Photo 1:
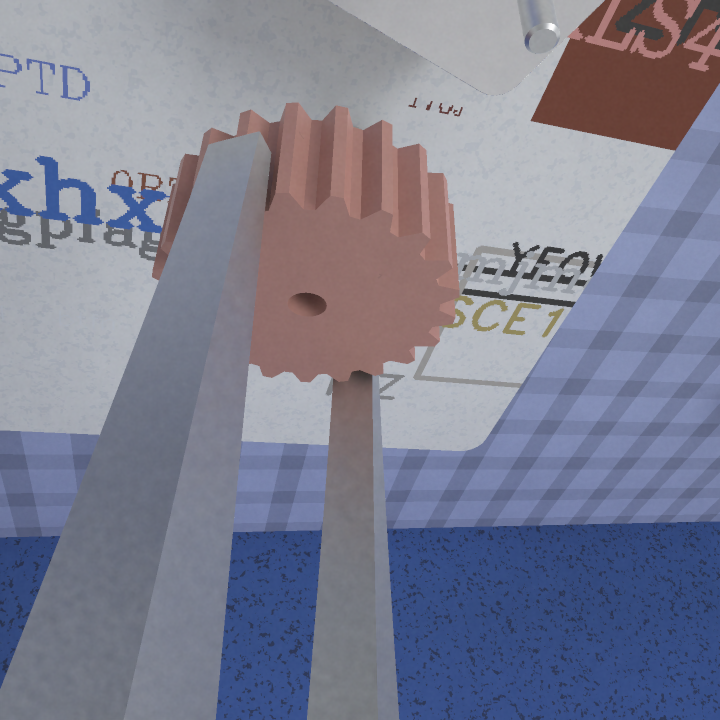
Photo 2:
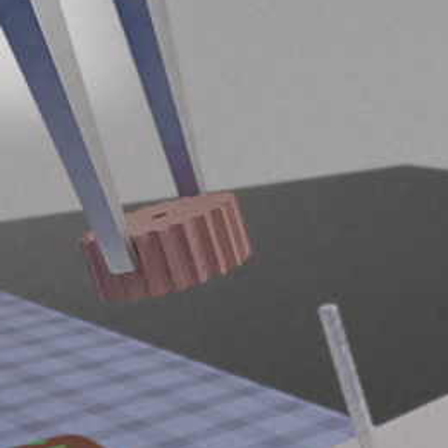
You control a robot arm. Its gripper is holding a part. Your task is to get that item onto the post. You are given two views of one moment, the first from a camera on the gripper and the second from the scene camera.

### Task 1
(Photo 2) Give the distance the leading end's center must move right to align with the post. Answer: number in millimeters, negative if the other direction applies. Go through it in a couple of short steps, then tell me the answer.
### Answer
Leading end at (175, 272), post at (327, 306)
Gap along the axis ≈ 19.6 mm
Pushed straight on, it lands at (197, 334)
Its miss has a component of 132.2 px left
Scale that way ≈ 3.54 px/mm
Offset = 132.2 / 3.54 = 37.3 mm
Final answer: 37.3

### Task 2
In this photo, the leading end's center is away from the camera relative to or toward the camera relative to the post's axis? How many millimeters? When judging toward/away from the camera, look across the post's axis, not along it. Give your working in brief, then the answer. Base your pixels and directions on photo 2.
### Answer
Photo 2: leading end at (175, 272), post at (327, 306)
Photo 1: leading end at (313, 220), post at (542, 41)
Let g be the gap along the axis, d the offset away from photo 2's camera, and s the offset to the right in photo 2
s ≈ -37.4 mm
In photo 2 it looks 21.5 mm out along the axis: 0.94 g + 0.33 d + 0.02 s = 21.5
In photo 1 it looks 14.7 mm out along the axis: 0.62 g - 0.73 d - 0.3 s = 14.7
Solving: g = 19.5 mm, d = 11.8 mm
Final answer: 11.8 mm away

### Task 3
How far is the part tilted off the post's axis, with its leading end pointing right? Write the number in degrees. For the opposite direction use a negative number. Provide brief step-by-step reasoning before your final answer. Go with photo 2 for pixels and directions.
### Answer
Leading end at (175, 272)
10 mm back along its center line: (164, 239)
If it were straight, that would be at (163, 240)
The difference has a component of 0.9 px right
At about 3.65 px/mm, that's 0.9 / 3.65 = 0.2 mm
Its back end leans asin(0.2 / 10) = 1° that way, so its leading end points left
Final answer: -1

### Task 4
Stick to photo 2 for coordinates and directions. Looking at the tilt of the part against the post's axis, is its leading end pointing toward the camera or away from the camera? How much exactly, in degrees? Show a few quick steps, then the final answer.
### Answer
Leading end at (175, 272)
10 mm back along its center line: (164, 239)
If it were straight, that would be at (163, 240)
The difference has a component of 0.5 px away from the camera
At about 0.88 px/mm, that's 0.5 / 0.88 = 0.6 mm
Its back end leans asin(0.6 / 10) = 3° that way, so its leading end points toward the camera
Final answer: 3° toward
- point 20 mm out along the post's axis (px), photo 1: (561, 136)
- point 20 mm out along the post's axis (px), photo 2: (307, 241)
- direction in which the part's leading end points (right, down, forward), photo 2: [0.24, 0.93, 0.29]
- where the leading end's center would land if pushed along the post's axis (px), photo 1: (317, 132)

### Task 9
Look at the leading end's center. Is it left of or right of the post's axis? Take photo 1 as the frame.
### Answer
left

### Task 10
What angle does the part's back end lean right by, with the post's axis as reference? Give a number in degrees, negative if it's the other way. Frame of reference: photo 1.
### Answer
-1
